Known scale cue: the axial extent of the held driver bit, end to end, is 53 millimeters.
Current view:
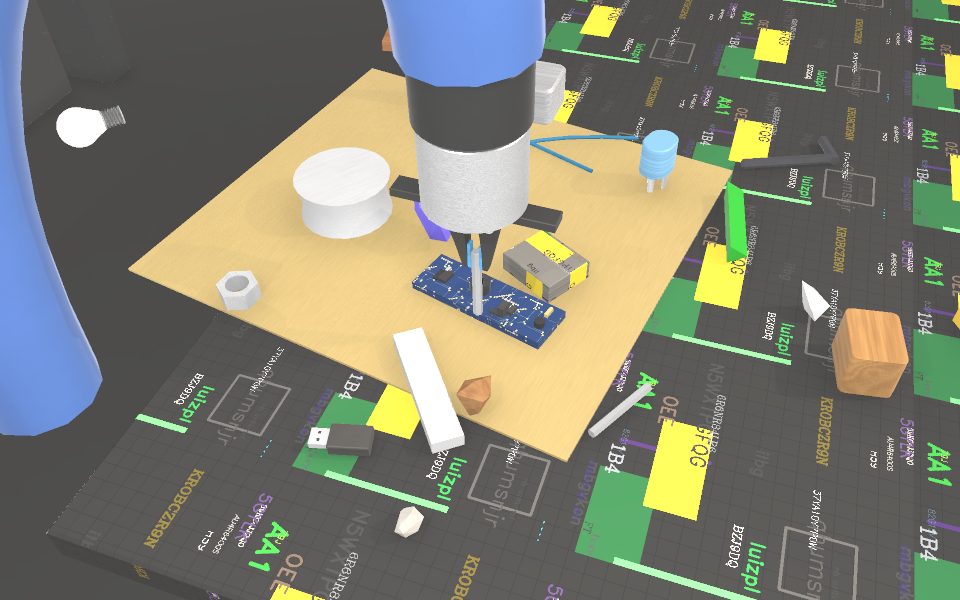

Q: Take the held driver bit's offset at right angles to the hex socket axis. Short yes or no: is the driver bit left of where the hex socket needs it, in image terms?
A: Yes
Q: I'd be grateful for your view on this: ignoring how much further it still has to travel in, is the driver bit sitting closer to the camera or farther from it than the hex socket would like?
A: closer
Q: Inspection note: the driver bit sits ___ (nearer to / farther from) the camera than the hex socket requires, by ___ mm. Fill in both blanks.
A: Nearer to, 42.6 mm
